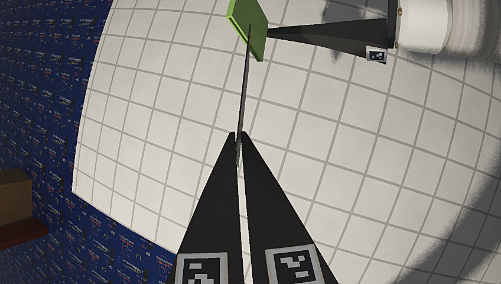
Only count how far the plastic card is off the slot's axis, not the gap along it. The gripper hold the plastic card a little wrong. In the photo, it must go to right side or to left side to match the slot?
Left side
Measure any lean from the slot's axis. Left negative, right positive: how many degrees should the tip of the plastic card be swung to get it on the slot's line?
3°
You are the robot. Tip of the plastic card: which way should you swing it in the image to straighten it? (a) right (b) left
a
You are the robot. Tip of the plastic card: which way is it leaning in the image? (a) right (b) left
b
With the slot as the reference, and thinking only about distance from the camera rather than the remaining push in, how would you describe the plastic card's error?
Further from the camera than the target
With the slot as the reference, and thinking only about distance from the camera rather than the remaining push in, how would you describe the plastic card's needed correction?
Closer to the camera
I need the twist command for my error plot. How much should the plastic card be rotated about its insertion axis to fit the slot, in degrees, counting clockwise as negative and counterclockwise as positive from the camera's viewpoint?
24°
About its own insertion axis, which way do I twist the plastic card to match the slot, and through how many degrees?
Counterclockwise, through 24 degrees.
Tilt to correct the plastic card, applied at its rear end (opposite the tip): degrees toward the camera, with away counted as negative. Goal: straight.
-2°
